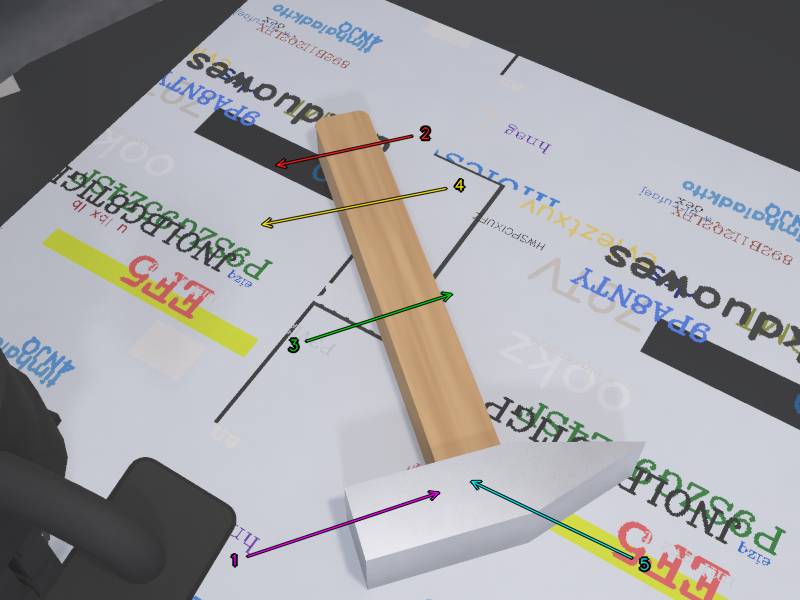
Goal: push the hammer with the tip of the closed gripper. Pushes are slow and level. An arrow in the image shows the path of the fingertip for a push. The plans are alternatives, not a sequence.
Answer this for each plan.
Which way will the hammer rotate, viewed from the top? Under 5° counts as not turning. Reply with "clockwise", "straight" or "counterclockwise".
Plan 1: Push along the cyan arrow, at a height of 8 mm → counterclockwise
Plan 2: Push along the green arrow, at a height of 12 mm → clockwise
